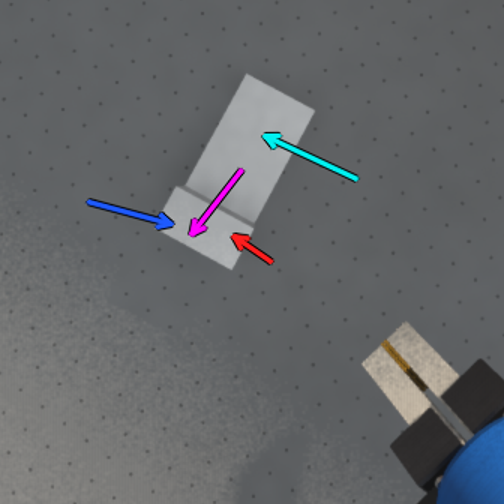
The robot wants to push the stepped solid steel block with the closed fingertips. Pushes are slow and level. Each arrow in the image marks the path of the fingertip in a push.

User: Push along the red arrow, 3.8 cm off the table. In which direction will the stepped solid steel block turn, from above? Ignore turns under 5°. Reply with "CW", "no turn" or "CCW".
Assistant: CW
